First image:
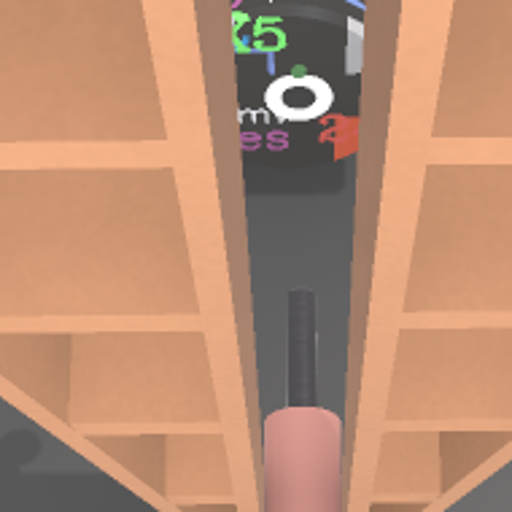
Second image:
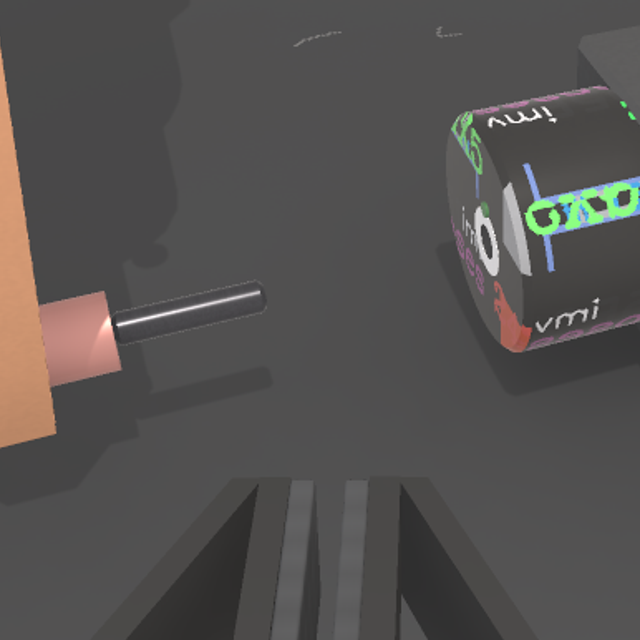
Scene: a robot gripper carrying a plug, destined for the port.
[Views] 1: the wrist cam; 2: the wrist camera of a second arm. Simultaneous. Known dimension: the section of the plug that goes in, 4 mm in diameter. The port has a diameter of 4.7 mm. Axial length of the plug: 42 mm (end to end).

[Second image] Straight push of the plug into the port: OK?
Yes. It's lined up and straight, so push it straight in.
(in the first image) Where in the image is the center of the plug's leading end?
[301, 293]
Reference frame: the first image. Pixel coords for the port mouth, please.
[298, 97]
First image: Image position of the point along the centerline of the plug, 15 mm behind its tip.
[302, 401]
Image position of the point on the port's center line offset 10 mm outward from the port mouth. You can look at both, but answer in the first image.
[299, 163]
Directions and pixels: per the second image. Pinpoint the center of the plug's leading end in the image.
[264, 295]
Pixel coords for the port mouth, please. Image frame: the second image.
[486, 241]
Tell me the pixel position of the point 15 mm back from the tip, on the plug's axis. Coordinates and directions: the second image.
[138, 324]
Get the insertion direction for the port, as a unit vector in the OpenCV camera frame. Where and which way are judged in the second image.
[0.93, -0.21, 0.29]
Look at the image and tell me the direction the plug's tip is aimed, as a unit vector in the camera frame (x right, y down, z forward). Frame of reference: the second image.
[0.93, -0.21, 0.29]
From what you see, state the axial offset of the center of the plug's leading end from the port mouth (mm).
28.6 mm
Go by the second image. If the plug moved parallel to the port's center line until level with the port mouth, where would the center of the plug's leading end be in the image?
[486, 243]
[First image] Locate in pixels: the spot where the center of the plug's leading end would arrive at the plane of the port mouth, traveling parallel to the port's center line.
[298, 99]
